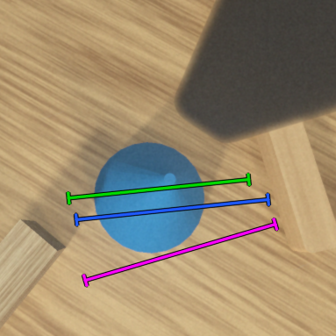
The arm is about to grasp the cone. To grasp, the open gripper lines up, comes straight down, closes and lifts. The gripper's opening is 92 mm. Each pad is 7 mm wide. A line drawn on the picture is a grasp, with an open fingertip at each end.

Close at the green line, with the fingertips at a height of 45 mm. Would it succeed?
Yes
